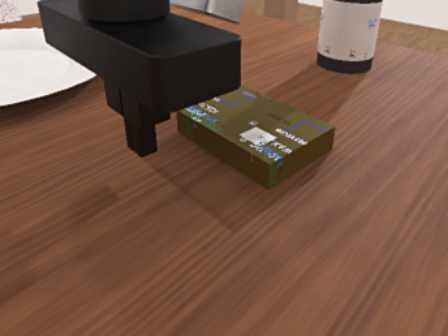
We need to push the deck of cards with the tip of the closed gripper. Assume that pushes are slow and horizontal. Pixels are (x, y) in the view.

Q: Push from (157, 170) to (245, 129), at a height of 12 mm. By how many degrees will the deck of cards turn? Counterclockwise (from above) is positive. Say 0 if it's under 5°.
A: 0
